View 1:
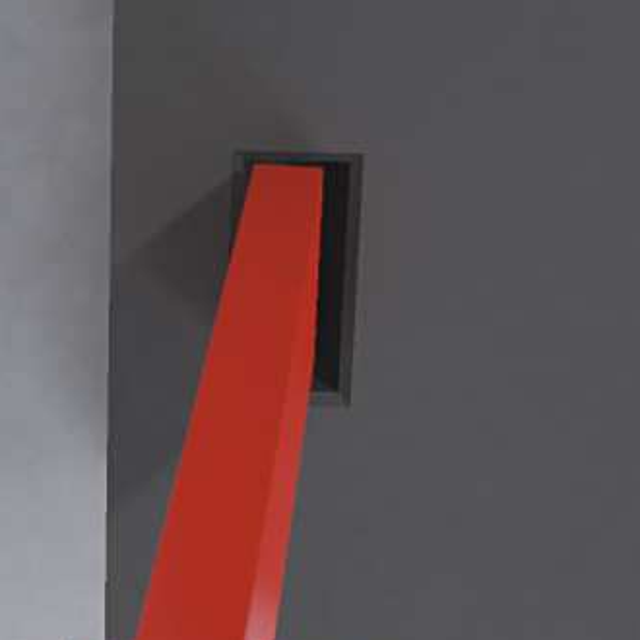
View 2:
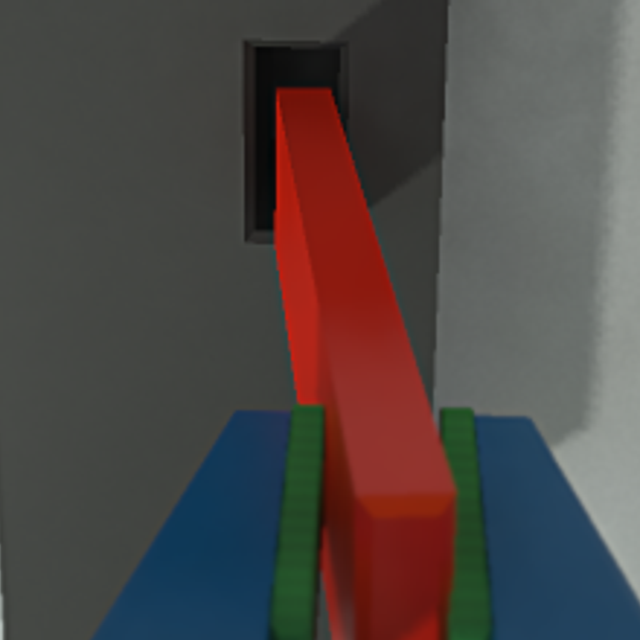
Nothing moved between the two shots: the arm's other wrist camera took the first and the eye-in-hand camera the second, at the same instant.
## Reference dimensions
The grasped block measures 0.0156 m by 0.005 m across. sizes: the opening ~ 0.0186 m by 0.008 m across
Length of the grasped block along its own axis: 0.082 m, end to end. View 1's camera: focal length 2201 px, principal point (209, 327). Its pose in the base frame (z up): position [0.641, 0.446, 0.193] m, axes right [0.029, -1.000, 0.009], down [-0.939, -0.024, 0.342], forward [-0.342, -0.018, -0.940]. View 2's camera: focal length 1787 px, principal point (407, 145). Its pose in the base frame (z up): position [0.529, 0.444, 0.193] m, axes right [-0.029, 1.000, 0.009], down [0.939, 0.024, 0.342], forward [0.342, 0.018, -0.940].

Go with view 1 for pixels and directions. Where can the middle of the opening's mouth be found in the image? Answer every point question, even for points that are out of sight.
(292, 281)

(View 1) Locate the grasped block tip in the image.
(285, 260)

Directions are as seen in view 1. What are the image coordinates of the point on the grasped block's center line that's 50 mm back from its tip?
(220, 601)

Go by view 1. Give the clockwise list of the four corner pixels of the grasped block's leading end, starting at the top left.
(266, 171), (312, 174), (303, 346), (260, 343)

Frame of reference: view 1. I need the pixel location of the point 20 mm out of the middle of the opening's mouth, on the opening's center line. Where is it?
(305, 377)

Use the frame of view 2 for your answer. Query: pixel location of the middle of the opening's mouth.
(295, 144)

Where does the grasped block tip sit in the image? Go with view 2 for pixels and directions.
(302, 167)

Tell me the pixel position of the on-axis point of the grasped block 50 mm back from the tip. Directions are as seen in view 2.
(348, 383)

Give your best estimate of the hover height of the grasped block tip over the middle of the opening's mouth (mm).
1 mm

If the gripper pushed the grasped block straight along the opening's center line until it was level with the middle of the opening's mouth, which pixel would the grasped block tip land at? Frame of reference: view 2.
(302, 164)

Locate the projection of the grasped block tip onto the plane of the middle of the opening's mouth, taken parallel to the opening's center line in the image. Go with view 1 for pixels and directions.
(285, 257)

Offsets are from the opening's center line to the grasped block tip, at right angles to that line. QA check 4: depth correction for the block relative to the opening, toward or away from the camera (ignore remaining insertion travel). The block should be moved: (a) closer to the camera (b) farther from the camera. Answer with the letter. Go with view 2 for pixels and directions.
a

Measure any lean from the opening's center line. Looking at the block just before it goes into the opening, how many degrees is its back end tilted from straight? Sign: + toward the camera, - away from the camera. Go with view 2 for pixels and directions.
+5°

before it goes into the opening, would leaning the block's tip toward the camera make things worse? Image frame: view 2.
no

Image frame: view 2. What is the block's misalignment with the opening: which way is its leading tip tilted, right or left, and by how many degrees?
Left, 6 degrees

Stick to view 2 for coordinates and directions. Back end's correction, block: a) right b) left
b

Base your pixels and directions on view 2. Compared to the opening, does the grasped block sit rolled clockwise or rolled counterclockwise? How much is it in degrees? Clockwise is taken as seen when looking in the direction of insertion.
0°

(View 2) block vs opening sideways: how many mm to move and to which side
1 mm, left

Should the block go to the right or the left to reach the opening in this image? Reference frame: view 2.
The left
